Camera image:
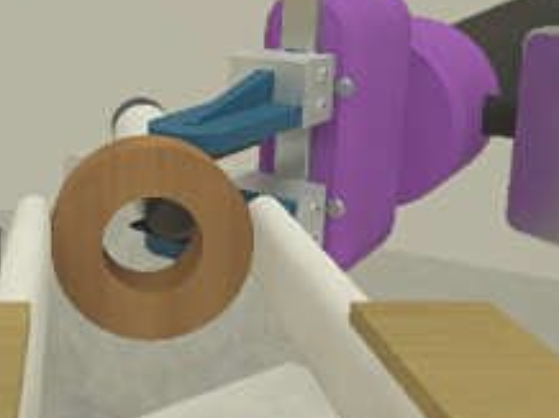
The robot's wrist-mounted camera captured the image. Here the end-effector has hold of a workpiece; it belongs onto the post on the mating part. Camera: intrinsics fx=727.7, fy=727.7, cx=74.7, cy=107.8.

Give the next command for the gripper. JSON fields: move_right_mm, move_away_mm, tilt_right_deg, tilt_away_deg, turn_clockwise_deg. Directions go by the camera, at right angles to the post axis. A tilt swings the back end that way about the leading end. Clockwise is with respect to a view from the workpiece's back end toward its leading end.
{"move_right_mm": 6.5, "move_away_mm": 0.1, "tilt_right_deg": -1, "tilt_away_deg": 1, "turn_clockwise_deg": 0}

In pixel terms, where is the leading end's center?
(146, 227)

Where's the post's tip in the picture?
(176, 214)

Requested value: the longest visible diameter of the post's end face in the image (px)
40 px

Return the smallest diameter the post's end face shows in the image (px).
38 px

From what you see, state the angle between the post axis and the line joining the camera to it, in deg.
21°

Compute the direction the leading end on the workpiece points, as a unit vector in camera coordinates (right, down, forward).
[-0.02, -0.17, 0.98]

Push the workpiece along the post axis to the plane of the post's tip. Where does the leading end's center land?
(145, 224)

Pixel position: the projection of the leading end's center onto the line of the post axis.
(177, 217)

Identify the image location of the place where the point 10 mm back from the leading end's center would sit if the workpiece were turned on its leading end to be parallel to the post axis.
(151, 245)
